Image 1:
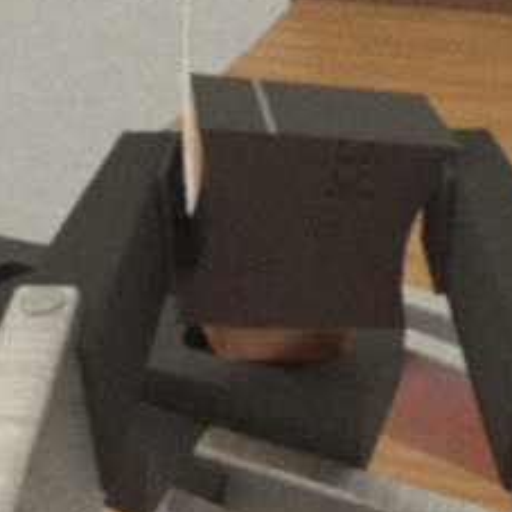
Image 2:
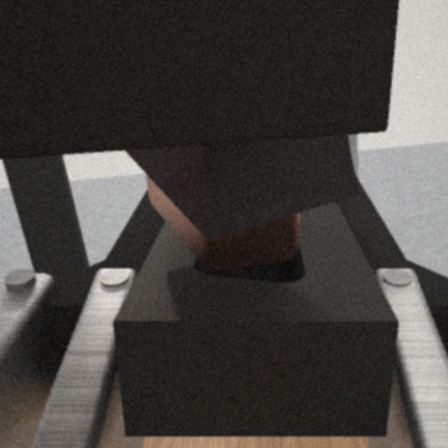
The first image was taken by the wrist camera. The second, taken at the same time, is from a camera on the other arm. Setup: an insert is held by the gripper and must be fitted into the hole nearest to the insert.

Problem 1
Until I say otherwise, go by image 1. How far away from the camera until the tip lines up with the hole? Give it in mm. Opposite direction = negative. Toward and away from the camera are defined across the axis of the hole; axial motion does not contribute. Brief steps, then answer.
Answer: Image 1: tip at (275, 338), hole at (257, 336)
Image 2: tip at (212, 223), hole at (249, 238)
Let g be the gap along the axis, d the offset away from image 1's camera, and s the offset to the right in image 1
s ≈ 3.4 mm
In image 1 it looks -0.5 mm out along the axis: 0.8 g + 0.59 d - 0.01 s = -0.5
In image 2 it looks -5.3 mm across the axis (right is positive): 0.93 d + 0.38 s = -5.3
Solving: g = 4.6 mm, d = -7.1 mm
Answer: 7.1
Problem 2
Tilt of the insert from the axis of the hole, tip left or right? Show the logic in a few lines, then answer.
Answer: Tip at (275, 338)
30 mm back along its center line: (305, 194)
If it were straight, that would be at (271, 186)
The difference has a component of 32.9 px right
At about 6.3 px/mm, that's 32.9 / 6.3 = 5.2 mm
Its tail end leans asin(5.2 / 30) = 10° that way, so its tip points left
Answer: Left
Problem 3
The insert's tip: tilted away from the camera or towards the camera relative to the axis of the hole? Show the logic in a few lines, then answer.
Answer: If it were straight, the insert would be seen about 53° from end-on
It's seen about 50° from end-on
Its tail end leans 53 - 50 = 3° towards the camera, so its tip points away from the camera
Answer: Away
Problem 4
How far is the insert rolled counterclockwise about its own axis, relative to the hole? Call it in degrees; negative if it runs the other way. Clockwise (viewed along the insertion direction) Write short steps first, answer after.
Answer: Across its tip, its midline runs from (204, 337) to (344, 339)
Matched to the hole, that would run from (210, 314) to (342, 363)
So it's rolled about 30° counterclockwise
Answer: 30
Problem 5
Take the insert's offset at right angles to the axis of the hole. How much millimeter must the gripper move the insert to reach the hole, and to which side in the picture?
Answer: 3.4 mm to the left
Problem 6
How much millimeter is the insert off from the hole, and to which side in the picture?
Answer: 3.4 mm to the right
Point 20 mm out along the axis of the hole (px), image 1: (253, 244)
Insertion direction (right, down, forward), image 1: [0.01, 0.87, 0.49]
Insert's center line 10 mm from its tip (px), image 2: (209, 158)
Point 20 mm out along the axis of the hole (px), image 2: (249, 109)
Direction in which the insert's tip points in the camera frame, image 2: [-0.01, 0.86, 0.50]
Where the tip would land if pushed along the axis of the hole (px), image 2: (213, 253)
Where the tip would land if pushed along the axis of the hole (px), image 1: (276, 359)
